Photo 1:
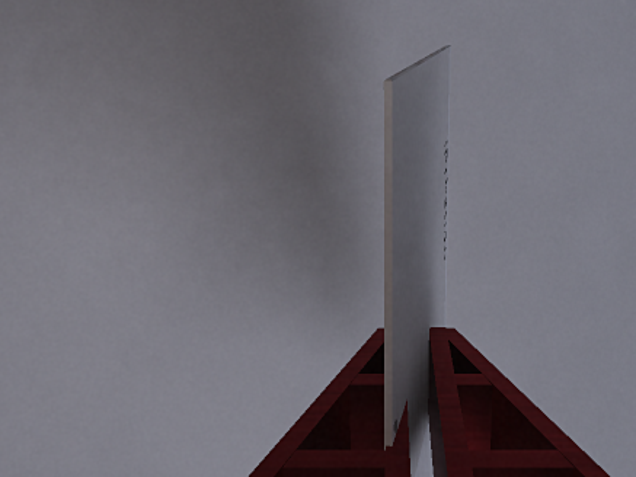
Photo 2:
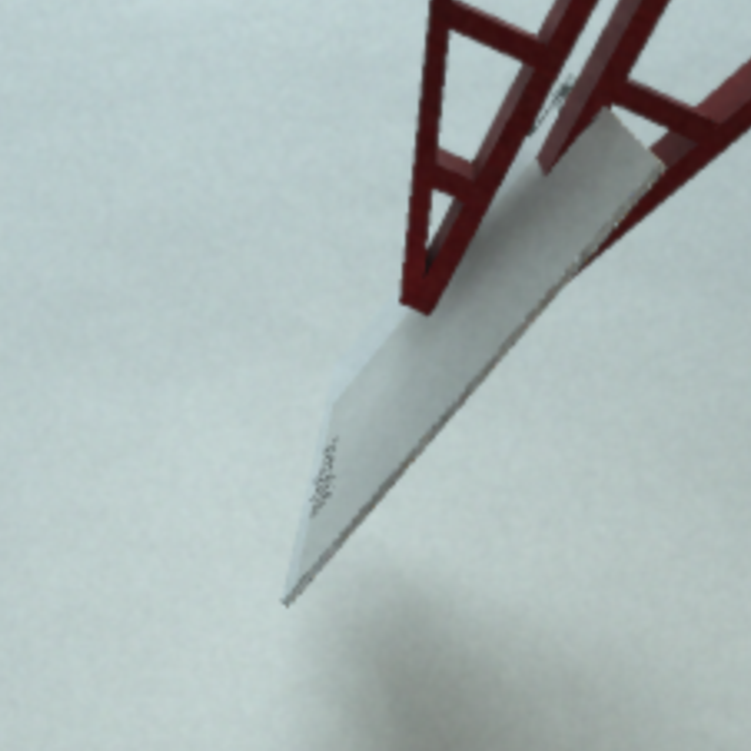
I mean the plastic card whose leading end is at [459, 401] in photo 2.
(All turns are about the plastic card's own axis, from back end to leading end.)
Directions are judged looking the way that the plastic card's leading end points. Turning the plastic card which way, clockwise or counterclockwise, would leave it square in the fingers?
Clockwise
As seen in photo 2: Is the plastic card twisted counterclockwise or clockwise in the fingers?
Clockwise
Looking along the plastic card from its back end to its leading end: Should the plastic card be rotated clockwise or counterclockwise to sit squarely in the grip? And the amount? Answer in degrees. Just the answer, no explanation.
12° clockwise
